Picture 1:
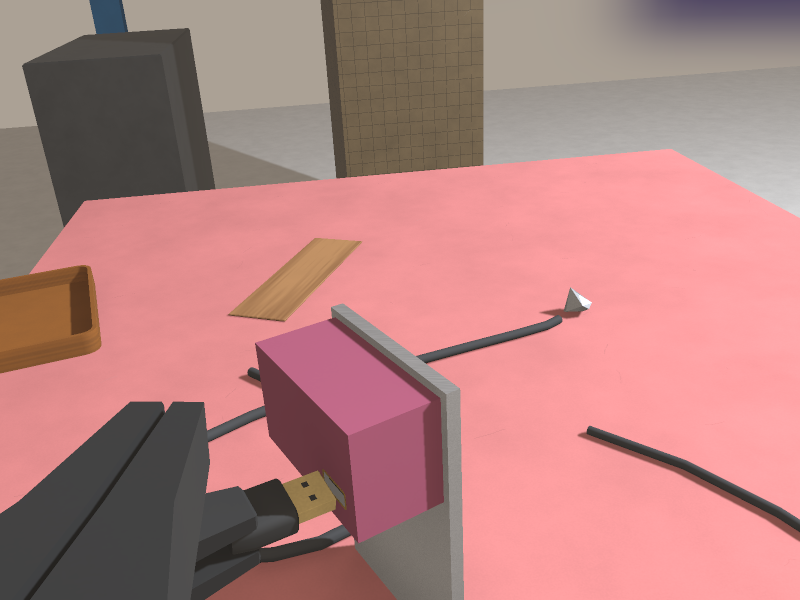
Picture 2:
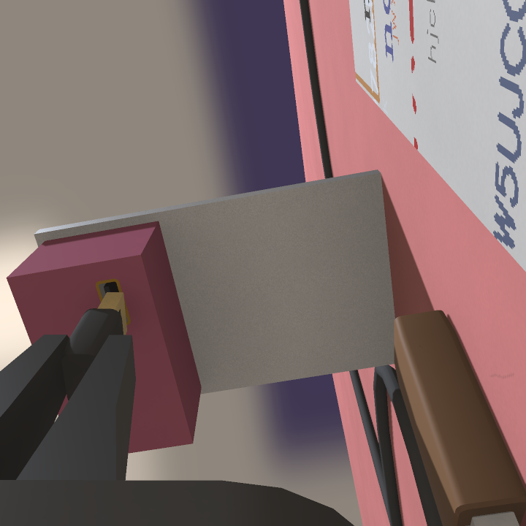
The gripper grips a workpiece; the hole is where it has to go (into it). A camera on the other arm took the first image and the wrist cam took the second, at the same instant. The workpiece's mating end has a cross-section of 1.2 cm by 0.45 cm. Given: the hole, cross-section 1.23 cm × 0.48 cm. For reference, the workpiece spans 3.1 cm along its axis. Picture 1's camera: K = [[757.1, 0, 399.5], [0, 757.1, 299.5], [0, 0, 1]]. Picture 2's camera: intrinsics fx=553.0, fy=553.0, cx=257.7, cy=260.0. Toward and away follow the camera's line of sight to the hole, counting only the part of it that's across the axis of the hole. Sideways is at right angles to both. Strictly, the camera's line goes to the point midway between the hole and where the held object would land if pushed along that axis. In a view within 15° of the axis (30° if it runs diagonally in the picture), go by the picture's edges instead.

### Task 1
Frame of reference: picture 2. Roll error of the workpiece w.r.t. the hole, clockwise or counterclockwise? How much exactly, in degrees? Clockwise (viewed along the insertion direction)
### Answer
clockwise, 10.8 degrees
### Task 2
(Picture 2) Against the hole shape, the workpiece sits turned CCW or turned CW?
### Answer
CW
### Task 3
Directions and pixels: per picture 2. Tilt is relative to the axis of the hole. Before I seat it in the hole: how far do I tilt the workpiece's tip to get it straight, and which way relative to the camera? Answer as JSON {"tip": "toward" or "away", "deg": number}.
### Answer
{"tip": "away", "deg": 2.3}
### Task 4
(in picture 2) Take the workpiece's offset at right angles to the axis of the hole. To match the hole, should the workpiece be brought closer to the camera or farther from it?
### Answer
Closer
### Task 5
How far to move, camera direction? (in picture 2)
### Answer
1.0 mm toward the camera.
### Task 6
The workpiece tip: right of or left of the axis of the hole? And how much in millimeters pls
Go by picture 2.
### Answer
right, 1.9 mm
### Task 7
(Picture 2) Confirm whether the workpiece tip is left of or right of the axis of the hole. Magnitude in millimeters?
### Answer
right, 1.9 mm
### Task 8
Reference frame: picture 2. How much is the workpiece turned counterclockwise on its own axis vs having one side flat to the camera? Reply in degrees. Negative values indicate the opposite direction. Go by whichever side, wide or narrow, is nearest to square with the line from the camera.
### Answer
27.6
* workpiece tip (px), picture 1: [327, 489]
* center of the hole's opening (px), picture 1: [334, 489]
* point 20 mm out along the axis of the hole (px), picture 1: [269, 517]
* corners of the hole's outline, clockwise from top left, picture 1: [323, 471], [343, 494], [345, 507], [325, 484]
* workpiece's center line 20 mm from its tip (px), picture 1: [261, 515]
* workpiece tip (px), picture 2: [117, 311]
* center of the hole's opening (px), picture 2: [113, 303]
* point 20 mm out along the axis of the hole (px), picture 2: [93, 340]
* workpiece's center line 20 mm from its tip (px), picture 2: [96, 353]
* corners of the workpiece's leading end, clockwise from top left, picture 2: [106, 291], [123, 291], [127, 331], [110, 331]
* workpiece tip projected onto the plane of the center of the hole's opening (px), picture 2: [118, 309]
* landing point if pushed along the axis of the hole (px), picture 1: [331, 487]
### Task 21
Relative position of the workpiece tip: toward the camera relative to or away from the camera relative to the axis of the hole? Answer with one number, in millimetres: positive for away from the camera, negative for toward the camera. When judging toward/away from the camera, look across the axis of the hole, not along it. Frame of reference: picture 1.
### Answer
2.0
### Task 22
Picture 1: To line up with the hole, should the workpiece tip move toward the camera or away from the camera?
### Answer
toward
